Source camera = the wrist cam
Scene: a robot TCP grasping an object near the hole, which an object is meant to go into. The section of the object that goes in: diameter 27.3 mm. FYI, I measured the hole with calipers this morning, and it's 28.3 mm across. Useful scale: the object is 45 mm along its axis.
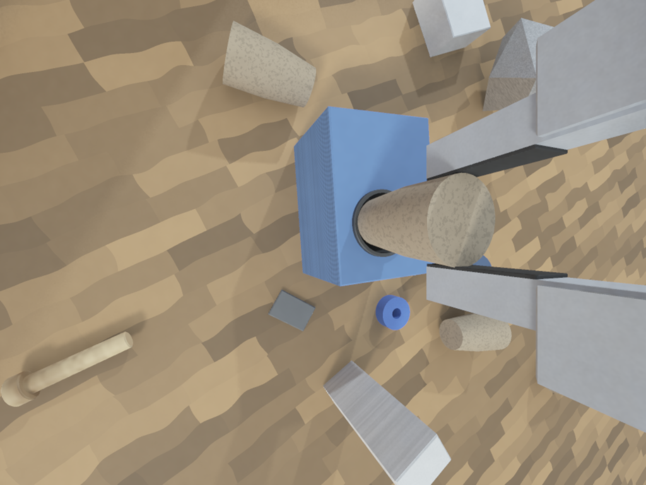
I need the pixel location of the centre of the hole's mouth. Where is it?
(384, 223)
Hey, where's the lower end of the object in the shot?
(378, 222)
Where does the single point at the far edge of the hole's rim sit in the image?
(408, 220)
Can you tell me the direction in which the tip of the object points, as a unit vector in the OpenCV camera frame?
[-0.39, -0.06, 0.92]
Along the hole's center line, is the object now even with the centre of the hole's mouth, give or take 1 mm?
yes
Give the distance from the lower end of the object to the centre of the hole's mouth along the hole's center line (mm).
0.8
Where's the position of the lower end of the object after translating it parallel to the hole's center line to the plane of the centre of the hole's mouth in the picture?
(377, 222)
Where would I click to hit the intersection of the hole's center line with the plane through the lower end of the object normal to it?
(385, 222)
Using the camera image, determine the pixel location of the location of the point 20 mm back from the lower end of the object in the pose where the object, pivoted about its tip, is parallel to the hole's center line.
(406, 218)
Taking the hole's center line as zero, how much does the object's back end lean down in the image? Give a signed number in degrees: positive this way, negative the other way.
3.3
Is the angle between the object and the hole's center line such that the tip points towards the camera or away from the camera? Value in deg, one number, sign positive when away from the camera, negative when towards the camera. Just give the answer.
-0.9
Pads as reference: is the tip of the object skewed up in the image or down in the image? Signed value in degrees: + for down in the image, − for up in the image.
-3.5
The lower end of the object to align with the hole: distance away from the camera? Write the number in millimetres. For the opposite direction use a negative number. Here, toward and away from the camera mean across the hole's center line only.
4.0
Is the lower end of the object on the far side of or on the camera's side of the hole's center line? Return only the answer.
camera's side
